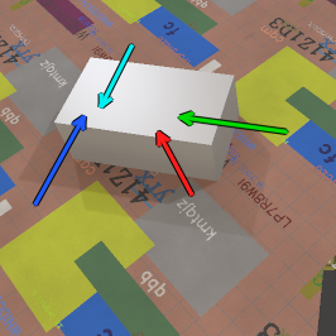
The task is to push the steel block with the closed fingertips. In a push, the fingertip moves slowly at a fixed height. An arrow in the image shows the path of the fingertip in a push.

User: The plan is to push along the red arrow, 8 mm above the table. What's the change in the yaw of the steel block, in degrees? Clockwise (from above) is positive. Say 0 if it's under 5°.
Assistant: -11
